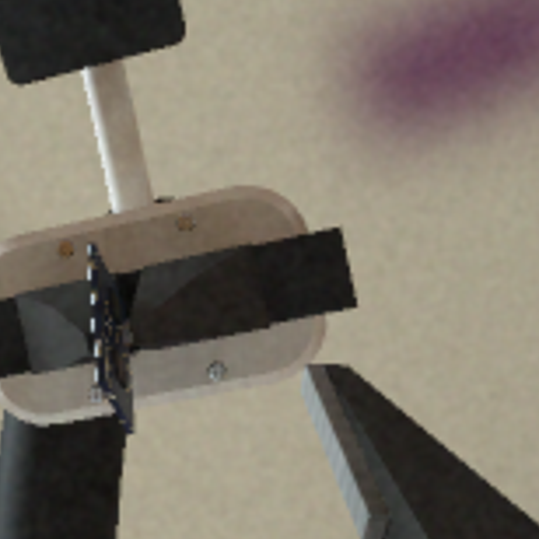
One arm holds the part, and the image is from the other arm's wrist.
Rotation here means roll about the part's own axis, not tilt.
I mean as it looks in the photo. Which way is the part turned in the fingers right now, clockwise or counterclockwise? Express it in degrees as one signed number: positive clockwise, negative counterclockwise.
4

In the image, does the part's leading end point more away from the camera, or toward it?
toward

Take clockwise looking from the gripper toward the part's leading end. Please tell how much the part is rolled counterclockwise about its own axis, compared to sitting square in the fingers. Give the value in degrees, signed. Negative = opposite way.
4

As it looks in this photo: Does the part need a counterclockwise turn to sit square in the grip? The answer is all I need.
yes

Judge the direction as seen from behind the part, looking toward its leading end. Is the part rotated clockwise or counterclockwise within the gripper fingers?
counterclockwise
